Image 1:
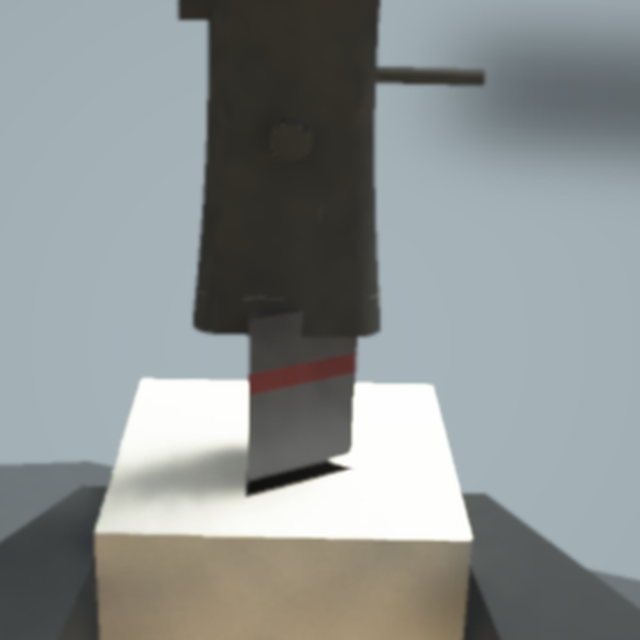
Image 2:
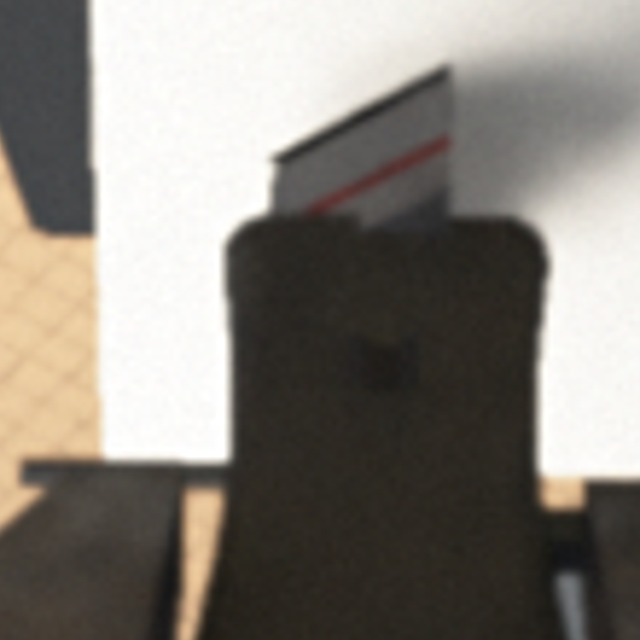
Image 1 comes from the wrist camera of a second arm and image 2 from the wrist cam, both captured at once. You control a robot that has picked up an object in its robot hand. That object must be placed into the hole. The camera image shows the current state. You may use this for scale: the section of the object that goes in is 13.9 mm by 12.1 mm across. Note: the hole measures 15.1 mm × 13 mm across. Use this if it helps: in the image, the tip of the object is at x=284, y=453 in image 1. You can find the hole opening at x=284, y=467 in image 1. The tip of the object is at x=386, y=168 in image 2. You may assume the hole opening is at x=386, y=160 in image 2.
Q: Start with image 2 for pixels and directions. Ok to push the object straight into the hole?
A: Yes. It's lined up and straight, so slide it straight in.
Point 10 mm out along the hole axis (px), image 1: x=285, y=390
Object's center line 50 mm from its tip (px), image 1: x=293, y=14
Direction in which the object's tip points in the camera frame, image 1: [-0.03, 0.93, 0.37]
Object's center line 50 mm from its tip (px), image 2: x=382, y=529
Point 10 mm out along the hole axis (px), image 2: x=385, y=216
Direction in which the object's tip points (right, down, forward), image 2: [0.00, -0.35, 0.94]
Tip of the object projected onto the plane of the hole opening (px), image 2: x=387, y=158
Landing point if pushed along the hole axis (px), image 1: x=283, y=467
